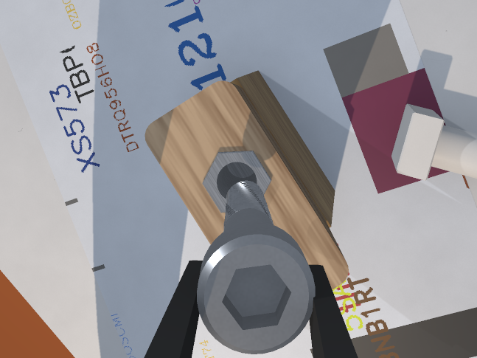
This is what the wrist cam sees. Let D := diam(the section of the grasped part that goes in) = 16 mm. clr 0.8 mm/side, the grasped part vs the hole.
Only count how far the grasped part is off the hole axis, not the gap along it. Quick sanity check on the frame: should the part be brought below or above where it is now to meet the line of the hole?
Above

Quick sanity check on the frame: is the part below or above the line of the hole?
Below

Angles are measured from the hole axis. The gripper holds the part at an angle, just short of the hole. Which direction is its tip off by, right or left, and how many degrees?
Left, 3 degrees

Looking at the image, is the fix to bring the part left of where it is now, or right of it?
The fix is to bring it left.

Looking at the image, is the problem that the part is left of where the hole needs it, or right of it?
It's right of it.

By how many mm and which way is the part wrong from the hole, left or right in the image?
4.1 mm right
